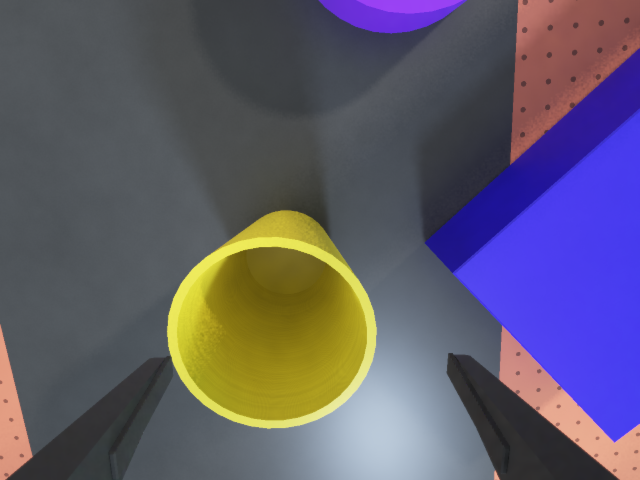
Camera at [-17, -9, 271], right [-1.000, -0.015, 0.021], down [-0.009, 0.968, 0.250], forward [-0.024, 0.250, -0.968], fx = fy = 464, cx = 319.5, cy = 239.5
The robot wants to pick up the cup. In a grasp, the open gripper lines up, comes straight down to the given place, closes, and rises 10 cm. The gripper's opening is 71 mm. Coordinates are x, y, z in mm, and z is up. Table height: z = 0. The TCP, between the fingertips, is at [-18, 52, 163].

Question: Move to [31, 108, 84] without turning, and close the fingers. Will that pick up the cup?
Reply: No

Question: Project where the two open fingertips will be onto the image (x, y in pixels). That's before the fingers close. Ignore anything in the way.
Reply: [120, 387] and [279, 386]

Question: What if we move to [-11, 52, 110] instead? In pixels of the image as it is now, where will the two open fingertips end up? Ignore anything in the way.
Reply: [193, 291] and [386, 290]

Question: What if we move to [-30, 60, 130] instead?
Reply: [239, 335] and [452, 334]

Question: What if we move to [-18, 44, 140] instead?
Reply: [193, 301] and [427, 299]

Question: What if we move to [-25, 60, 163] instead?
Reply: [201, 391] and [470, 388]

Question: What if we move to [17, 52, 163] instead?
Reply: [32, 365] and [310, 362]
